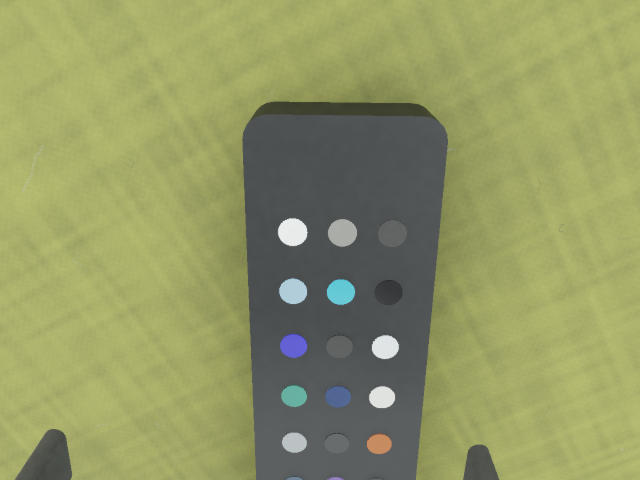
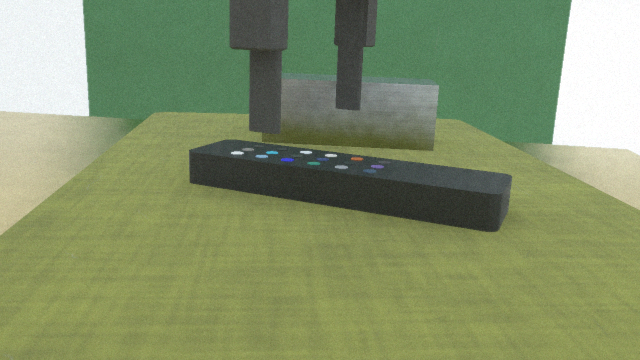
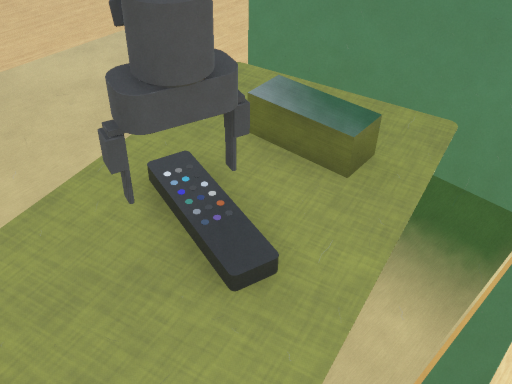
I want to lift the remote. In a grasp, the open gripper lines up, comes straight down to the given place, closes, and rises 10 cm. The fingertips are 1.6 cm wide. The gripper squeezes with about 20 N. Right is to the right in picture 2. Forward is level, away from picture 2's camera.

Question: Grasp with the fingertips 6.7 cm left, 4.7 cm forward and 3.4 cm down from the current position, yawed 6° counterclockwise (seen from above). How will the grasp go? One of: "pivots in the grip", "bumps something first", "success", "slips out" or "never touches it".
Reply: slips out
